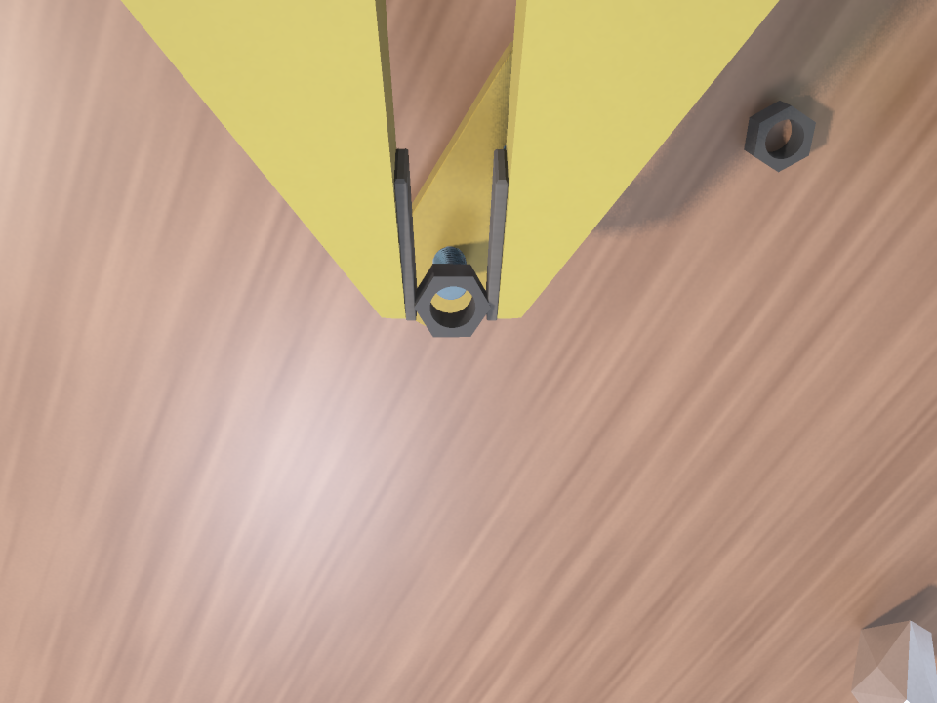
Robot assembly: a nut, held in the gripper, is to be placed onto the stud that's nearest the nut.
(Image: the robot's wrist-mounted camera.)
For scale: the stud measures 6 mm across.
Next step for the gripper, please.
Swing the nut's rear end 2° left, pivoting on its leading end. Move the nut 3.2 mm away from the camera. Then slide it straight on.

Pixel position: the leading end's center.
(450,292)

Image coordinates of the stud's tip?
(450,284)

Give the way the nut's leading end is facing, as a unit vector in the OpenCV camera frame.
[-0.10, -0.49, 0.87]

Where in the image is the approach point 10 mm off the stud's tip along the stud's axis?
(451,310)

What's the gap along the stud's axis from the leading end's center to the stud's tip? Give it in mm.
10.8 mm

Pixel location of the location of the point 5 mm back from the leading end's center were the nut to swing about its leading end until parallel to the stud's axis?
(451,307)

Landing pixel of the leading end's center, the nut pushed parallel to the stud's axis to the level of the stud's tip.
(449,265)
